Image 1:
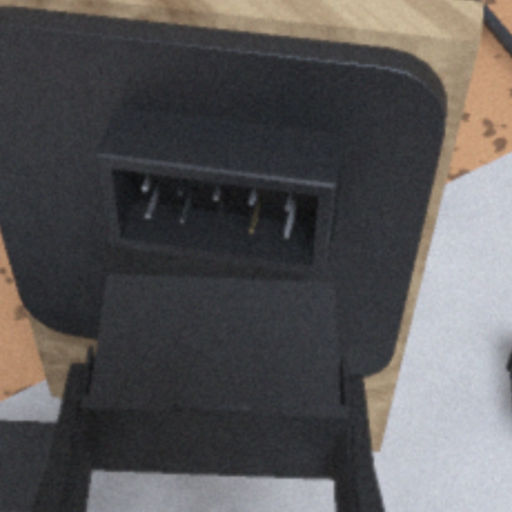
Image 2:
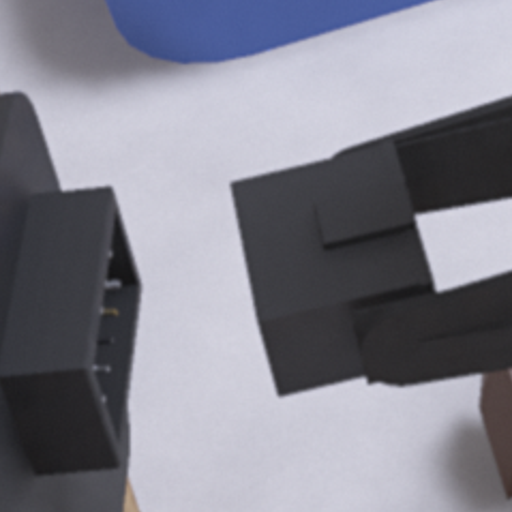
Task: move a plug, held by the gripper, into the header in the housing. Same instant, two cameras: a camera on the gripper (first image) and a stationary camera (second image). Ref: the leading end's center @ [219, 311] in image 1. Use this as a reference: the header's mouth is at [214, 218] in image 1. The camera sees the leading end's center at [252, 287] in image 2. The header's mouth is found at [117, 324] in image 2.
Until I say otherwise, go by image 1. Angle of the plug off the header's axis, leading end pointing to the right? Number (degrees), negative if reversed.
-10

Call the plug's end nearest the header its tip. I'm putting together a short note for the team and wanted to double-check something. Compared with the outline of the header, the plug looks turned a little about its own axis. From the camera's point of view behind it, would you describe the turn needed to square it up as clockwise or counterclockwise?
Counterclockwise

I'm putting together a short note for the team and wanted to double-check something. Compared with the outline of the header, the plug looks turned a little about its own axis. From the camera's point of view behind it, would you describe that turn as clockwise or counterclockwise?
Clockwise

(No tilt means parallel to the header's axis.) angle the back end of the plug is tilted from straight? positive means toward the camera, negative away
+4°

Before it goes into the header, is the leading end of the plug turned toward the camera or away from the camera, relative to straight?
away

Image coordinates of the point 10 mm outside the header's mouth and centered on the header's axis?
[200, 261]

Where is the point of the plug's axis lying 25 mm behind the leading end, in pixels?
[213, 445]

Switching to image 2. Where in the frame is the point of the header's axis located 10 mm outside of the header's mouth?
[185, 317]

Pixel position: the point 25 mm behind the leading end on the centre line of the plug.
[420, 247]

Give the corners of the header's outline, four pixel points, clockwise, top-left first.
[115, 207], [138, 284], [118, 445], [93, 368]

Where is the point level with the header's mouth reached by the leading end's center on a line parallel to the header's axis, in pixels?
[120, 301]

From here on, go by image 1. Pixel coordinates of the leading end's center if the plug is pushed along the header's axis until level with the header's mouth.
[245, 224]
